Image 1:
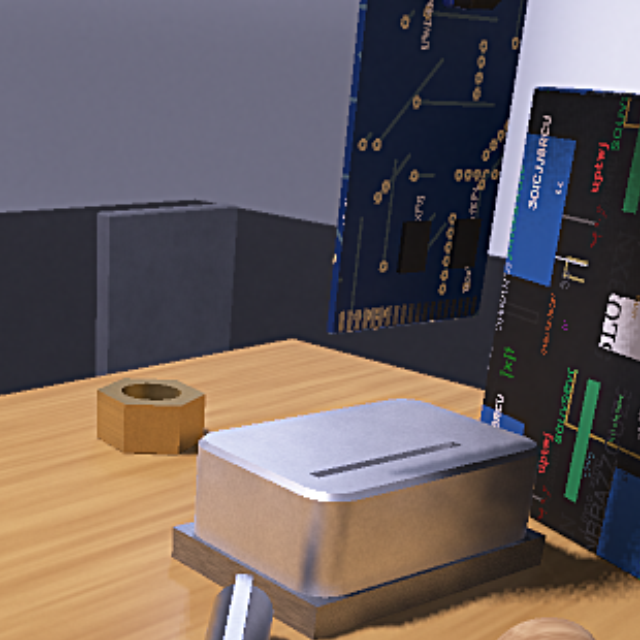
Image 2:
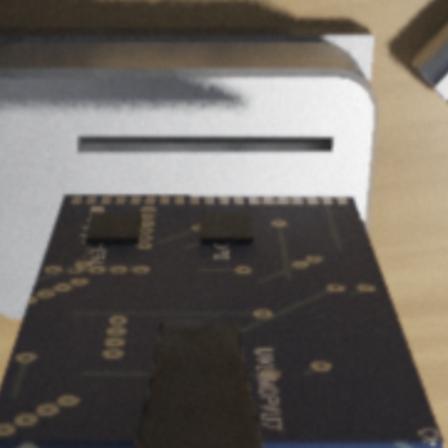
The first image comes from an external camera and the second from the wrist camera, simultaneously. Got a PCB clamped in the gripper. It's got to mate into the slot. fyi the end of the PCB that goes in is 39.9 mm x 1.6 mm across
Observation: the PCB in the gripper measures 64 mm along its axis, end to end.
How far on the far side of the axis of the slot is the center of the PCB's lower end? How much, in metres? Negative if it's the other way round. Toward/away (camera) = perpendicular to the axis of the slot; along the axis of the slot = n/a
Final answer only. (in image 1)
0.000
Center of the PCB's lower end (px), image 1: [406, 324]
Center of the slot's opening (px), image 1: [389, 458]
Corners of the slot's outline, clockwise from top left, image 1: [308, 473], [452, 441], [462, 445], [318, 477]
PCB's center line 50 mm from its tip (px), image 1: [444, 29]
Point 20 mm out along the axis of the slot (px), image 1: [401, 359]
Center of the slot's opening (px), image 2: [205, 144]
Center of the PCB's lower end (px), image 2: [208, 199]
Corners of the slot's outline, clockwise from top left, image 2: [76, 136], [334, 136], [333, 153], [77, 153]
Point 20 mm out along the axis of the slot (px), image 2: [206, 185]
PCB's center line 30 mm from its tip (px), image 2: [210, 288]
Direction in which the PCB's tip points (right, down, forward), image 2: [0.00, -0.51, 0.86]
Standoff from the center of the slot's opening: 0.027 m
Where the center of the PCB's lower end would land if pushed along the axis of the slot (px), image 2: [207, 143]
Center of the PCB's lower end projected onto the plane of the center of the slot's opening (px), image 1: [388, 459]

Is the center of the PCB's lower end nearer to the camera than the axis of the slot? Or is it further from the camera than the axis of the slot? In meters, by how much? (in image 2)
0.000 m
